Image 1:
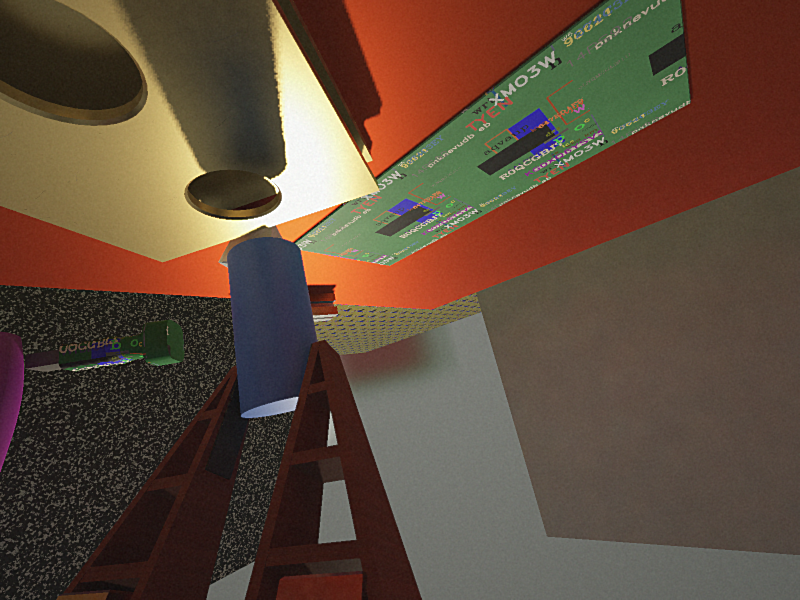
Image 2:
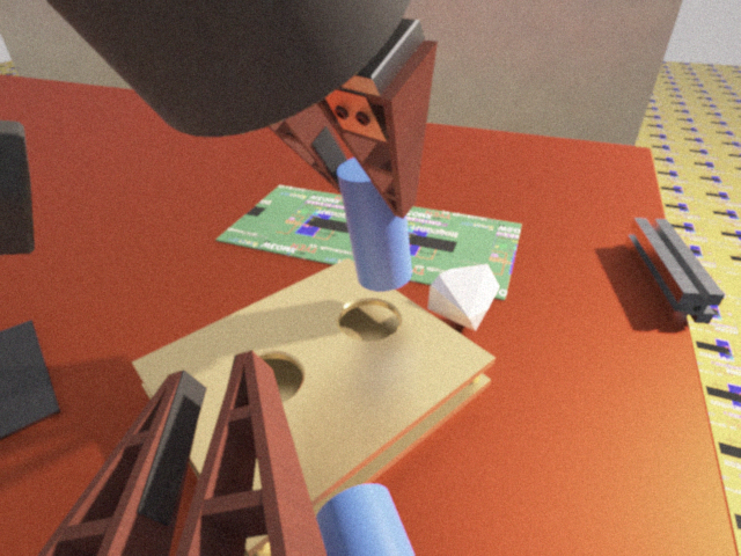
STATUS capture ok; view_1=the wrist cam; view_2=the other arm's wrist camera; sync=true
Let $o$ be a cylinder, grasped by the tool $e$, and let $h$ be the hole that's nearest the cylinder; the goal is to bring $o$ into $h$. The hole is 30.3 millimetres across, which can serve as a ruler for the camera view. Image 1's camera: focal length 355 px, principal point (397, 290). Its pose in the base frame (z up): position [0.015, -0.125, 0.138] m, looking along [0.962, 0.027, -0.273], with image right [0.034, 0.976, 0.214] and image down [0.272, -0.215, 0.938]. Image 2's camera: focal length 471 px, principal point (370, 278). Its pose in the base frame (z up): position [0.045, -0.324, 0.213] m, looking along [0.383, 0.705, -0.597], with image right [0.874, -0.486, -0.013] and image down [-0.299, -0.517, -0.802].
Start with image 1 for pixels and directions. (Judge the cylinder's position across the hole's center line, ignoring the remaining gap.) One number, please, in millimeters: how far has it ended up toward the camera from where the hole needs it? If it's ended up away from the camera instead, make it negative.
-8.7 mm
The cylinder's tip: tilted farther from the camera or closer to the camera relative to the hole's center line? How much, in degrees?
farther, 7°
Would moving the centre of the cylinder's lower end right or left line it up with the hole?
left
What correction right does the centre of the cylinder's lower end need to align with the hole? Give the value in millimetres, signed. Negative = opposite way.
-7.8
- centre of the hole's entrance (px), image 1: (236, 197)
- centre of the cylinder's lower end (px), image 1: (265, 256)
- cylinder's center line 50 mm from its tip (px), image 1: (283, 389)
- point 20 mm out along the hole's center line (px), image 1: (241, 248)
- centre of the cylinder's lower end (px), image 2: (384, 274)
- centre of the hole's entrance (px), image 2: (369, 318)
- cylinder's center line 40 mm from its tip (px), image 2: (373, 200)
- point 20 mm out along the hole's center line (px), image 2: (368, 286)
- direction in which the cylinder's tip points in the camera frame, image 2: [0.13, 0.79, 0.60]
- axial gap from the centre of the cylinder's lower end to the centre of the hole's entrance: 20.0 mm
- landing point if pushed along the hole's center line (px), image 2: (384, 306)
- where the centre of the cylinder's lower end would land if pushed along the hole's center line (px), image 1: (259, 210)
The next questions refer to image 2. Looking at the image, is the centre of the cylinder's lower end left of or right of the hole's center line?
right
